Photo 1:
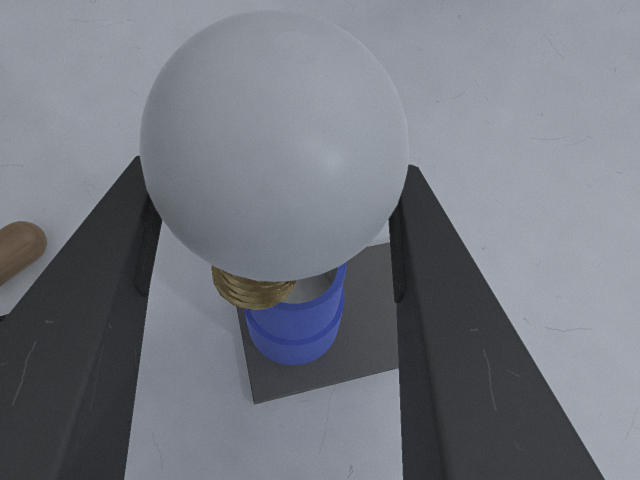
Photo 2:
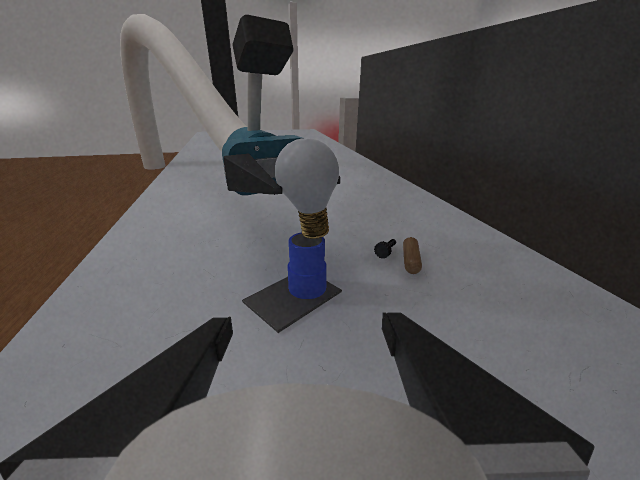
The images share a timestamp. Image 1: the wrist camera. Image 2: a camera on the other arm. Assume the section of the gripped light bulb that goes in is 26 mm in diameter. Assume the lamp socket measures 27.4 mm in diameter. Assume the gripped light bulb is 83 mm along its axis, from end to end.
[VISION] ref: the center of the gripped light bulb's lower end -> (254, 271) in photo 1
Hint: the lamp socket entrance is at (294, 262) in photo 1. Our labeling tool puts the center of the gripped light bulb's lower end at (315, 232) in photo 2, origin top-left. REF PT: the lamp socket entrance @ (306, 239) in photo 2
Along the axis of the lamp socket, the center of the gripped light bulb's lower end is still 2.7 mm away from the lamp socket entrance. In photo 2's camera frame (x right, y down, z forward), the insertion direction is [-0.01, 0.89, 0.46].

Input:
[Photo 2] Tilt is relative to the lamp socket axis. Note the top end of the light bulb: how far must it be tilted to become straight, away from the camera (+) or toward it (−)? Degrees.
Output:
4°
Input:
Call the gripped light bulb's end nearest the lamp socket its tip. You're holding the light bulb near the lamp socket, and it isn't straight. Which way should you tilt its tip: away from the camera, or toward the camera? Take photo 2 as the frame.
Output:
toward
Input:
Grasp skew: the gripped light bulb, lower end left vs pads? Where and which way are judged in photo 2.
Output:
no
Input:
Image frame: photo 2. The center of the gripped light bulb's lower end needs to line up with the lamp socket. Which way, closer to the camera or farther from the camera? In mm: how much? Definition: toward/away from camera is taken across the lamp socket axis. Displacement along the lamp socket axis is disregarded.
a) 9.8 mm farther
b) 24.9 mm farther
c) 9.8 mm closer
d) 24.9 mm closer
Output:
c
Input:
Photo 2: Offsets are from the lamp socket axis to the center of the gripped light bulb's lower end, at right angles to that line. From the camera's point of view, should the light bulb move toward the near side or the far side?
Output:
Toward the near side.
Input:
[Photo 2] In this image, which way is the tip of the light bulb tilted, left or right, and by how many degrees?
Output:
Right, 7 degrees
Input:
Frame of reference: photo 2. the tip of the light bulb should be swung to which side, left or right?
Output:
left
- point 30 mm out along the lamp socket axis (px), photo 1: (295, 211)
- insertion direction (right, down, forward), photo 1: [-0.06, 0.49, 0.87]
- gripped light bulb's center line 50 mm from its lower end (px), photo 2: (308, 180)
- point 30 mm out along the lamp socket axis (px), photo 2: (306, 208)
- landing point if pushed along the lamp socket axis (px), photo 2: (315, 234)
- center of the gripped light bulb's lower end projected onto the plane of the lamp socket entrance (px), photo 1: (255, 275)
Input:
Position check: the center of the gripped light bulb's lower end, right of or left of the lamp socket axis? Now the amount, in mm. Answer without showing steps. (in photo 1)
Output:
left, 12.2 mm
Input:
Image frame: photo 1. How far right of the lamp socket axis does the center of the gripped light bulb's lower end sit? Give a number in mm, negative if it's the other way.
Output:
-12.2
